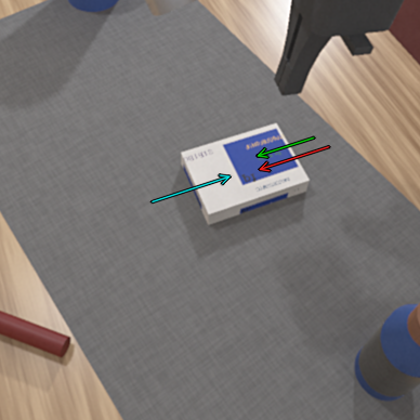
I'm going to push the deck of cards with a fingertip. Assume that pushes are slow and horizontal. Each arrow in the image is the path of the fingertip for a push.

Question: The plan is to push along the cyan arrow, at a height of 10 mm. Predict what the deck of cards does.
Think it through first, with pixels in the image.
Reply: The push goes from (152, 201) to (229, 176).
In the image, it goes mostly right.
The center of mass is at (243, 171).
The push's line passes through the center of mass.
Pushing right, through the center of mass, slides it with almost no turn.
Answer: It slides along with almost no turn.
